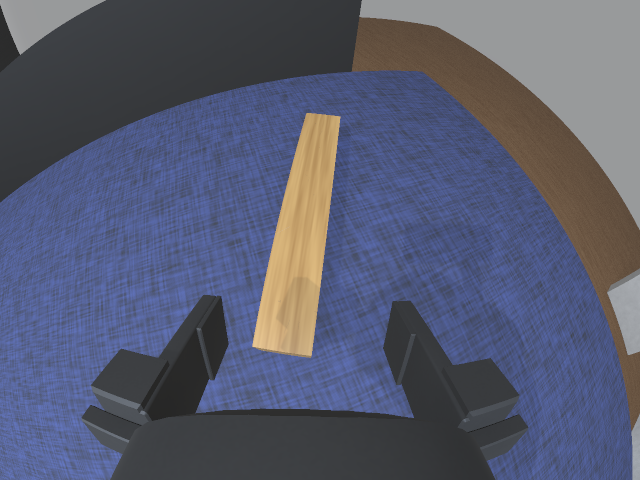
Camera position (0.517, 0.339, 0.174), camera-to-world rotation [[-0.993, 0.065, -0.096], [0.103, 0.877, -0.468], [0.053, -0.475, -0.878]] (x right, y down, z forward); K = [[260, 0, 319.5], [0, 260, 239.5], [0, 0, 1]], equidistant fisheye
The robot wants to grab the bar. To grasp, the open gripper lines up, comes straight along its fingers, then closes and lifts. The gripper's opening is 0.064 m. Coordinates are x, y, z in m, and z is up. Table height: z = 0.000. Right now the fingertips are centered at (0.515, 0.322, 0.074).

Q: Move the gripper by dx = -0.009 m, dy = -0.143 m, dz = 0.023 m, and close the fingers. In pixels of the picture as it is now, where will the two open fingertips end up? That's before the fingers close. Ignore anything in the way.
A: (255, 77) and (354, 79)

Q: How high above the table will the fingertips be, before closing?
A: 0.096 m

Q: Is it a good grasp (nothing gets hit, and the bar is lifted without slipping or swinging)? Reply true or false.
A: false
